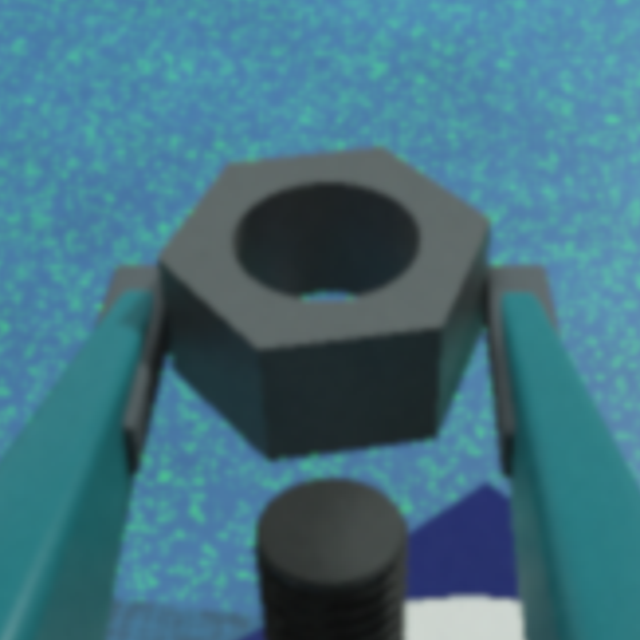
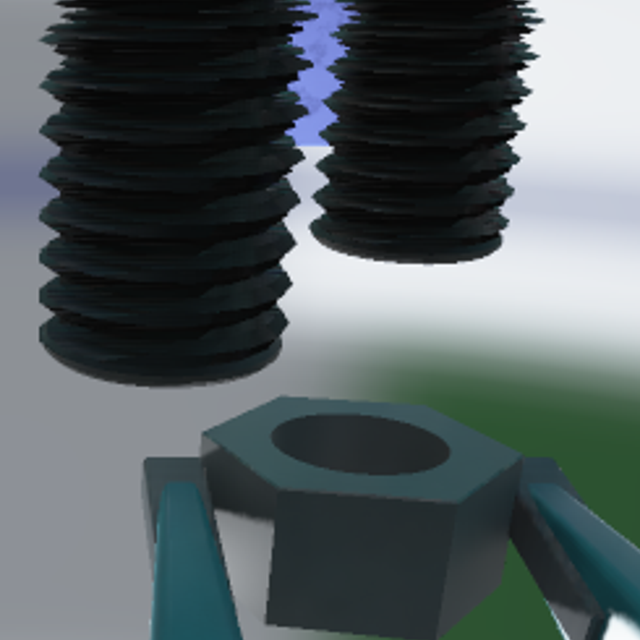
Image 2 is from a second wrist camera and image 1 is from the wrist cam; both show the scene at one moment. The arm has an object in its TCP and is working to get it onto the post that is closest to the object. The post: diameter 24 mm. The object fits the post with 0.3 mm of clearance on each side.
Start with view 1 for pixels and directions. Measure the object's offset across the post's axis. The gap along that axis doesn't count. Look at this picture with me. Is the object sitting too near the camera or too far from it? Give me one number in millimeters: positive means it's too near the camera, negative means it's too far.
-5.5 mm
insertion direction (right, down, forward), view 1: [0.00, 0.85, 0.53]
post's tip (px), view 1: (330, 527)

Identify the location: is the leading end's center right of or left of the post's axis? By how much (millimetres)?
right, 0.9 mm
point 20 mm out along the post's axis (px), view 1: (326, 433)
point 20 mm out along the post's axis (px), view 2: (382, 388)
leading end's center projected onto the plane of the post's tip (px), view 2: (388, 230)
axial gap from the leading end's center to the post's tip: 30.3 mm
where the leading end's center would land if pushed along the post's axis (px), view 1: (334, 501)
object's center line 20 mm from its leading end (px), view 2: (343, 567)
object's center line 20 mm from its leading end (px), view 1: (326, 240)
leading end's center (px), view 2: (358, 442)

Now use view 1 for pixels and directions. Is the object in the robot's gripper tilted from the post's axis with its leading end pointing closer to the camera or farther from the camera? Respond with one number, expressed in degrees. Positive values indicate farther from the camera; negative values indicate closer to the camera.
3
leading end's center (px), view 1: (329, 352)
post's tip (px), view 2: (403, 241)

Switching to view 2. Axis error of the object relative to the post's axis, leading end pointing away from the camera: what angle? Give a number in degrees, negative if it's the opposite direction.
3

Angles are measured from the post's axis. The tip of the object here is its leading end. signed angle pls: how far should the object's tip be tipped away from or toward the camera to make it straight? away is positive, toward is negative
-3°
